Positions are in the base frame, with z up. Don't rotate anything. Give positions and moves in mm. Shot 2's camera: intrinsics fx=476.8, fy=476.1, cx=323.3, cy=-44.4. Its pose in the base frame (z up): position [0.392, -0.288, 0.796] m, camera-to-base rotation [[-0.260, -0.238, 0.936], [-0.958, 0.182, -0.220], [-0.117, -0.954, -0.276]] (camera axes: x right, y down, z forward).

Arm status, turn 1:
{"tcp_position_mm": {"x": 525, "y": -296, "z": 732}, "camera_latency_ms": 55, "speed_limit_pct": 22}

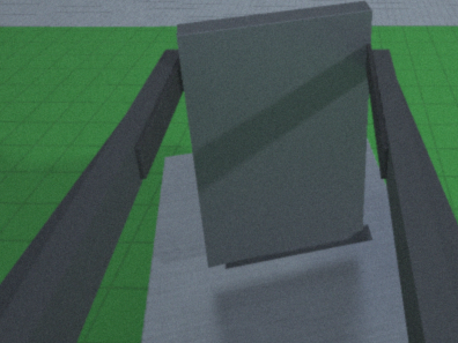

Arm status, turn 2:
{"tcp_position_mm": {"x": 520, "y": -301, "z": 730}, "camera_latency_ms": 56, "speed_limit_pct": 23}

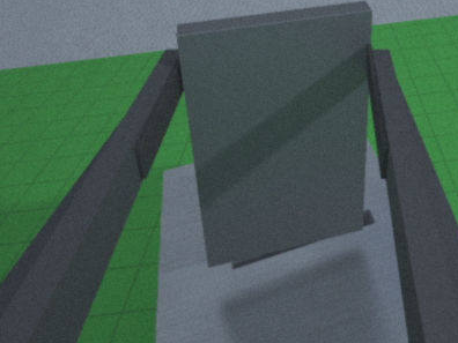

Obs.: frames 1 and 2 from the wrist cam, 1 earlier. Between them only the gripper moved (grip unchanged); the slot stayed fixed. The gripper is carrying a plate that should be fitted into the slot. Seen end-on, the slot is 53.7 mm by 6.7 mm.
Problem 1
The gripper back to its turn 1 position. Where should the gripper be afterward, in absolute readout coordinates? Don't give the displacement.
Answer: {"x": 525, "y": -296, "z": 732}
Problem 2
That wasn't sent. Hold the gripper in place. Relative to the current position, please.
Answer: {"x": 0, "y": 0, "z": 0}
